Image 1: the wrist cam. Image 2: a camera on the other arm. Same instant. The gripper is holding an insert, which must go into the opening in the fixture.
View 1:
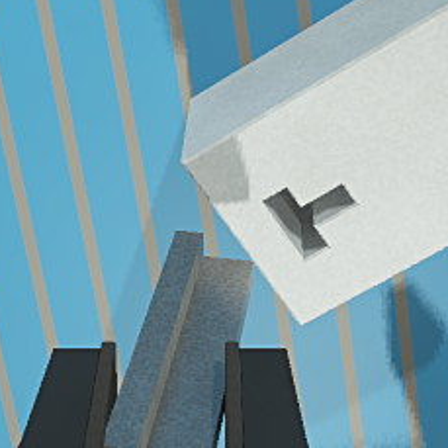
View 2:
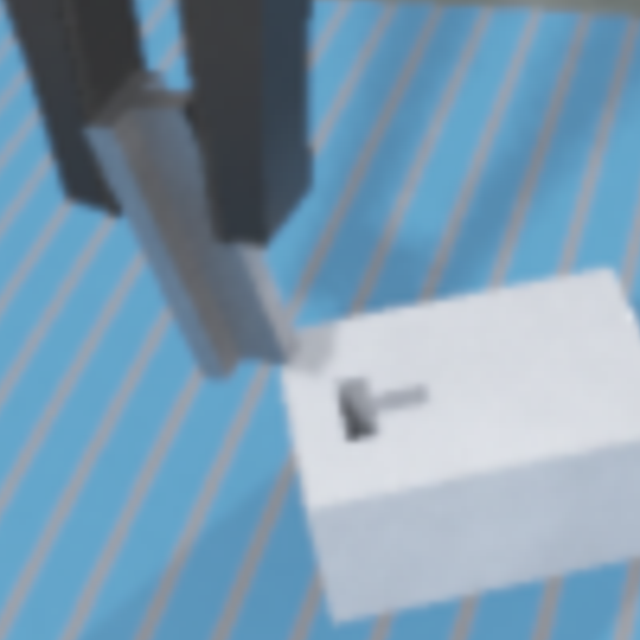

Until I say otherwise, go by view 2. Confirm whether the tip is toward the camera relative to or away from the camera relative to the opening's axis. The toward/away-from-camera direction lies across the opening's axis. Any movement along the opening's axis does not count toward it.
Away

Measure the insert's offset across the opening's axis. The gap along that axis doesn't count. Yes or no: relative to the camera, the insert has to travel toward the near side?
Yes

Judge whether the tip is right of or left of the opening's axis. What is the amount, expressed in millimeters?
Left, 15 mm

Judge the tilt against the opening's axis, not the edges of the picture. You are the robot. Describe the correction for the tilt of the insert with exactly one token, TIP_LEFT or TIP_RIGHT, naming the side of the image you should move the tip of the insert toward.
TIP_LEFT

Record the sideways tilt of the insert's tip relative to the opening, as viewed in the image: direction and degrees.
Right, 9°

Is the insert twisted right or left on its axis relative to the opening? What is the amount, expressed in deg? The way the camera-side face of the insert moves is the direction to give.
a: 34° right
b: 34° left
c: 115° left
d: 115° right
b

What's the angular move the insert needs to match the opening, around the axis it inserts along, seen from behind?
34 degrees counterclockwise

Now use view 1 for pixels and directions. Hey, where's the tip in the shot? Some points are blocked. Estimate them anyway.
(214, 267)

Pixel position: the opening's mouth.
(315, 213)

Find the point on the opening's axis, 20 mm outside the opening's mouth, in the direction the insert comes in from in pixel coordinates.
(323, 286)

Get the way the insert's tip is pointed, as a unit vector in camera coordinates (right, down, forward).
[0.17, -0.35, 0.92]

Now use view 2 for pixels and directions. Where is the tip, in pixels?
(258, 352)

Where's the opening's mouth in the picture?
(383, 400)

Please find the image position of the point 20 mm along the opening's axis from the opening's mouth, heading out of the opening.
(365, 288)

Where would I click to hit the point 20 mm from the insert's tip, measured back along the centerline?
(209, 239)

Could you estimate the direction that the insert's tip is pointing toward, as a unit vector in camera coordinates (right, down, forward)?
[0.20, 0.68, 0.71]

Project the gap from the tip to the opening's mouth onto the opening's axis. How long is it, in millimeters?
9 mm

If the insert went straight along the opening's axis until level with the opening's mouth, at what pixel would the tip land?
(269, 398)

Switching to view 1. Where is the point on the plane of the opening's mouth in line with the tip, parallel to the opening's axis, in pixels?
(217, 236)

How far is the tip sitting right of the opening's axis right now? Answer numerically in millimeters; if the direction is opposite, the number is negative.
-15

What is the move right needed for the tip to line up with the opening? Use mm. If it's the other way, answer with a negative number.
15
